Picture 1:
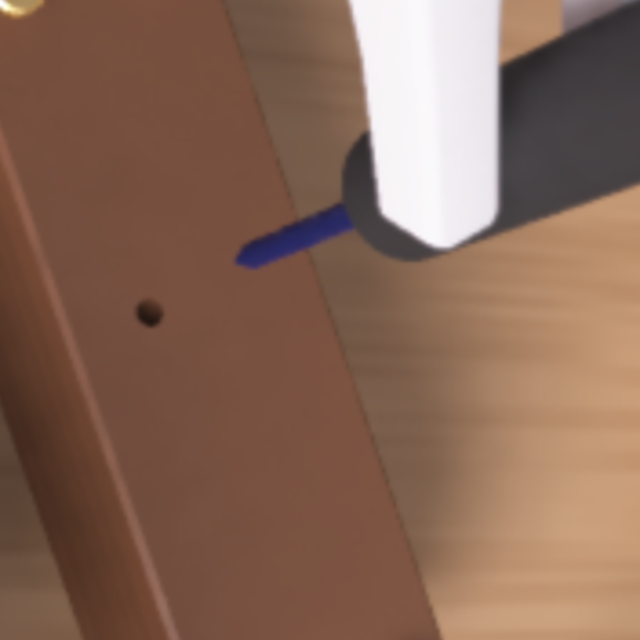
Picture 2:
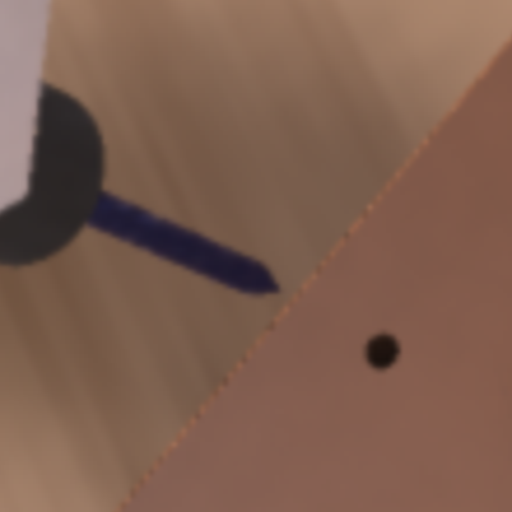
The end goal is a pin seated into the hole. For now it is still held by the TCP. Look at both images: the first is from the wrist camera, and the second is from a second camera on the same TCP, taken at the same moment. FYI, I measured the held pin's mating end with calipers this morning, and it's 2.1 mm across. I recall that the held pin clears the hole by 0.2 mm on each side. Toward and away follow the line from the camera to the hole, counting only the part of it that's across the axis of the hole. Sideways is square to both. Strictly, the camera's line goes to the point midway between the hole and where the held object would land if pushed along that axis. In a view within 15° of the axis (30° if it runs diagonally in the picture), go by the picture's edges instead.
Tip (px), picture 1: [236, 262]
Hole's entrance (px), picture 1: [149, 312]
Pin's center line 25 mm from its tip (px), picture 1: [385, 199]
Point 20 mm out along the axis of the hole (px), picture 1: [252, 270]
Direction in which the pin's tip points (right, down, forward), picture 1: [-0.51, 0.12, 0.85]
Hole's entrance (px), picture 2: [382, 351]
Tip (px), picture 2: [278, 289]
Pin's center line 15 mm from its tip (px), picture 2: [151, 233]
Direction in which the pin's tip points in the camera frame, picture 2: [0.59, 0.17, 0.79]
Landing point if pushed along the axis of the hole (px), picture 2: [396, 341]
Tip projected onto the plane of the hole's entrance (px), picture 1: [148, 299]

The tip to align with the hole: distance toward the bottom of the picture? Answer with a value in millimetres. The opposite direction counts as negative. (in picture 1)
+1.1

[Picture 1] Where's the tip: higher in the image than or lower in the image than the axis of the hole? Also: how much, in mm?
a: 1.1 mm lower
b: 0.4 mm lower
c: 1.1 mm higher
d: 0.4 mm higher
c

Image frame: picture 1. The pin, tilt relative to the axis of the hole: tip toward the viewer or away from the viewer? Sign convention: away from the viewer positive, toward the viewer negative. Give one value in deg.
+1.8

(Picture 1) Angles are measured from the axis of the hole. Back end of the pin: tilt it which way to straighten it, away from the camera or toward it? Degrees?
Away from the camera, 1.8°
